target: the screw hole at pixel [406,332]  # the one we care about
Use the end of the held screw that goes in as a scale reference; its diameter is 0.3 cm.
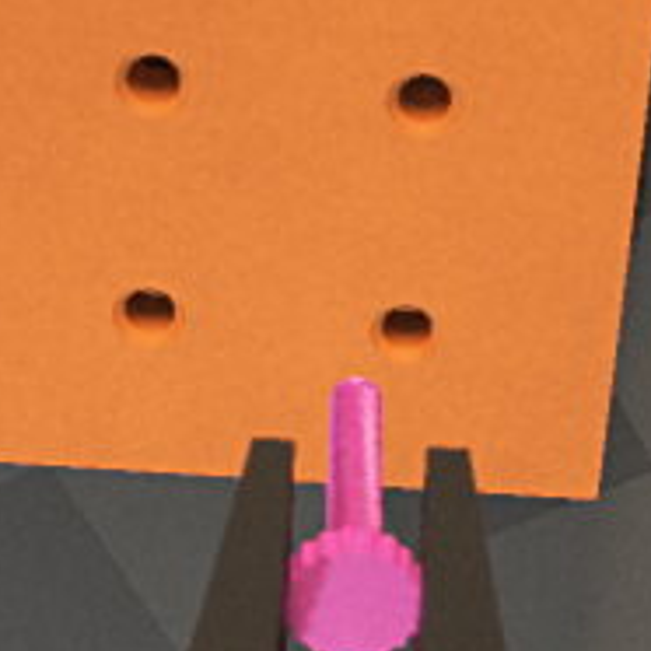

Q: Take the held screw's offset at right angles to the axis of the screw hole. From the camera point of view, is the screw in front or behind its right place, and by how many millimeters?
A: In front, 9.1 mm

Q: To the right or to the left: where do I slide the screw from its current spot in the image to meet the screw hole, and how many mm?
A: To the right, 2.9 mm

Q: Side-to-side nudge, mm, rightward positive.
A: 2.9 mm
